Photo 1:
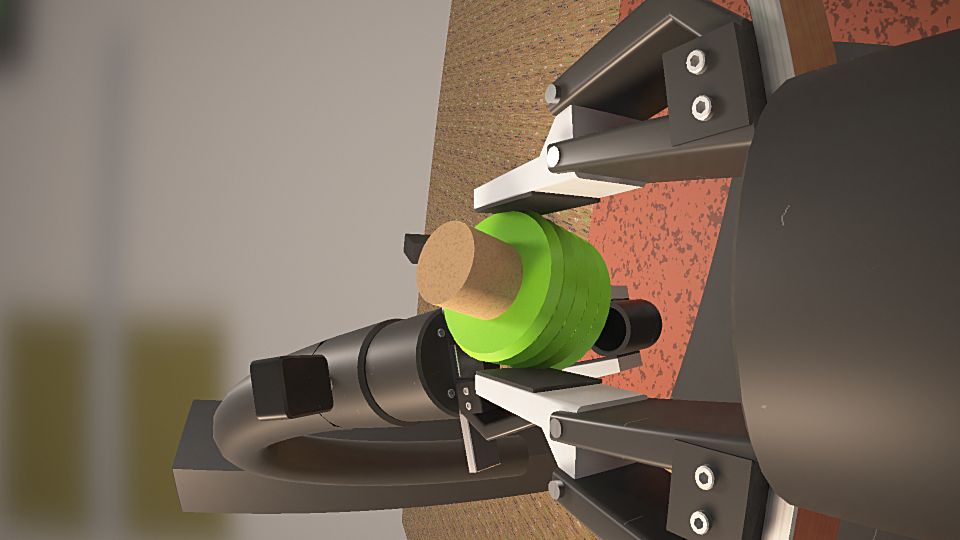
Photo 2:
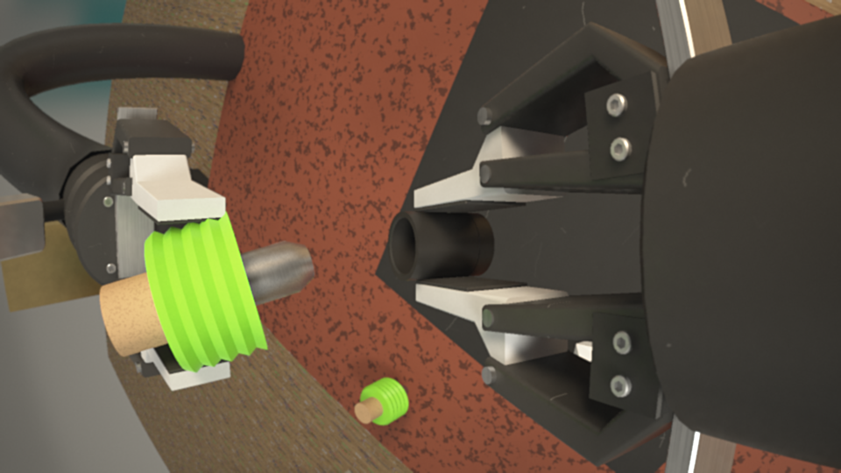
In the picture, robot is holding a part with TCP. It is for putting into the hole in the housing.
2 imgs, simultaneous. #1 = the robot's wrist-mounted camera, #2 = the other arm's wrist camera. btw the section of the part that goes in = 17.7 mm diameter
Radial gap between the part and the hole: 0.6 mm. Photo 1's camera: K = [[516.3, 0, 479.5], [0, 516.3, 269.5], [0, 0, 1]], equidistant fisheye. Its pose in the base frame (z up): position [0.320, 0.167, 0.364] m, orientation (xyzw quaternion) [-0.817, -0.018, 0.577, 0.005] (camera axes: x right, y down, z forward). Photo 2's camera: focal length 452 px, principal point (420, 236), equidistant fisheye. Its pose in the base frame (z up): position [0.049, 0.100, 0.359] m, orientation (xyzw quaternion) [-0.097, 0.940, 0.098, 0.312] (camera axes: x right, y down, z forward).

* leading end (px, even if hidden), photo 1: (588, 316)
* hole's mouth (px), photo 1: (606, 329)
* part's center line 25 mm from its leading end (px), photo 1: (545, 300)
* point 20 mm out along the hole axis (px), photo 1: (579, 332)
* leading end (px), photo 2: (308, 261)
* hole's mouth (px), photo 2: (401, 246)
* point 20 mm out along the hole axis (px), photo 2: (345, 247)
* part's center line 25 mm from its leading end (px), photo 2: (237, 282)
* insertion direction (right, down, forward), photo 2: [0.88, -0.01, 0.48]
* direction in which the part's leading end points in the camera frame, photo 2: [0.86, -0.27, 0.43]
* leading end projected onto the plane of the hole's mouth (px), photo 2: (387, 258)
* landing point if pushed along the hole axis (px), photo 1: (627, 312)
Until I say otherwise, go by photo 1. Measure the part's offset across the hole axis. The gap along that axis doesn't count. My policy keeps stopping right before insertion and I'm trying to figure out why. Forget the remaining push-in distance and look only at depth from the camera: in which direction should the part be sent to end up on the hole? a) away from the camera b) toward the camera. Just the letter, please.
a
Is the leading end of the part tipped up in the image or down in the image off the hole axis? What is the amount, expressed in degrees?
15.1 degrees down
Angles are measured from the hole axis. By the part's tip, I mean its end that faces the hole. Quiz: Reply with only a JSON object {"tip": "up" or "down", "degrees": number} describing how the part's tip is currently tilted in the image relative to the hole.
{"tip": "down", "degrees": 15.1}
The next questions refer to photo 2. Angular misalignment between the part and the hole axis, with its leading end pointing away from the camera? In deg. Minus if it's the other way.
-3.1
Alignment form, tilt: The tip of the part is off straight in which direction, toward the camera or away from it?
The tip is off straight by 3.1° toward the camera.
